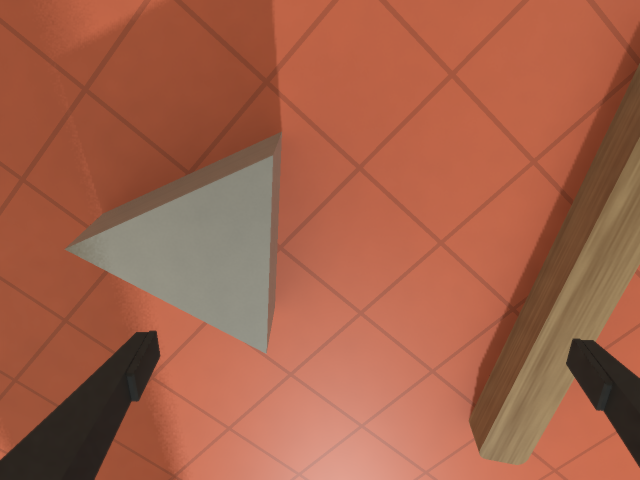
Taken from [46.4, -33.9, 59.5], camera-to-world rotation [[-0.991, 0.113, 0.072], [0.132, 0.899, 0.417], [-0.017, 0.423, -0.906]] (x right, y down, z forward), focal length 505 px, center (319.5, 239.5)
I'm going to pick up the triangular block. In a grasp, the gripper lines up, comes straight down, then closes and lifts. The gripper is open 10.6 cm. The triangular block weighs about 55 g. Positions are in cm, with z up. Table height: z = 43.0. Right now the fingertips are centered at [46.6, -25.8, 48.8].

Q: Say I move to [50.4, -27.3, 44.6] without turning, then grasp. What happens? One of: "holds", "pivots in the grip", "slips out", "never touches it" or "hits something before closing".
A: holds

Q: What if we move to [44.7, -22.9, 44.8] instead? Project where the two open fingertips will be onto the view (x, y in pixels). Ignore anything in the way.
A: [265, 337] and [568, 343]

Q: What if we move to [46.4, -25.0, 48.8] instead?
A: [172, 365] and [572, 372]
